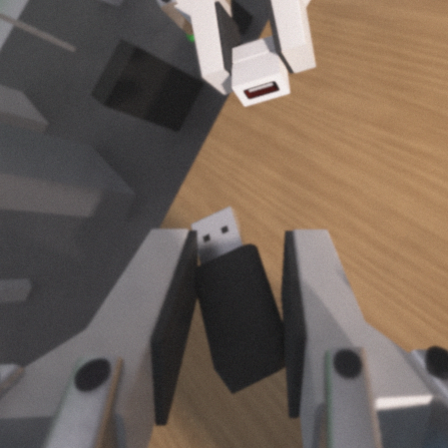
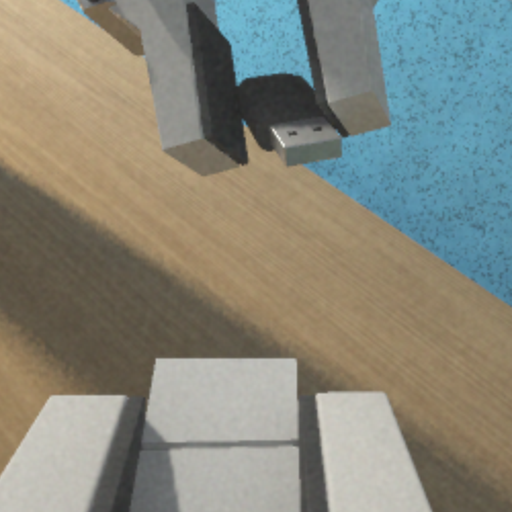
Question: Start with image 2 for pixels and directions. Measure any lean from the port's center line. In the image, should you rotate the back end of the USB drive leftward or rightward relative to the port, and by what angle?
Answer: Rightward, 14°
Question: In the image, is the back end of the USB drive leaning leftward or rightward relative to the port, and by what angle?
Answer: Leftward, 14°
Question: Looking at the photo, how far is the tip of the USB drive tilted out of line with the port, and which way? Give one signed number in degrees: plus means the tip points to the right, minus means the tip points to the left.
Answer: 14°
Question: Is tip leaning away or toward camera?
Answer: toward
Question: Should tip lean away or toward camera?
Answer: away
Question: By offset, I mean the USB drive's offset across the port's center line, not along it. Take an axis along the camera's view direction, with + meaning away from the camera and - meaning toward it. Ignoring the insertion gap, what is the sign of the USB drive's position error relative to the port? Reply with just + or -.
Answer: -
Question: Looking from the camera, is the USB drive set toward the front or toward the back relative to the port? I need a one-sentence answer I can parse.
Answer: It is set toward the front.
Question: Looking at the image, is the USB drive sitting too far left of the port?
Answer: No
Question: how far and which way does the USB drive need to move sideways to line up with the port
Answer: 14.4 mm left
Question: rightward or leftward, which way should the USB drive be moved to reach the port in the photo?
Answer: leftward
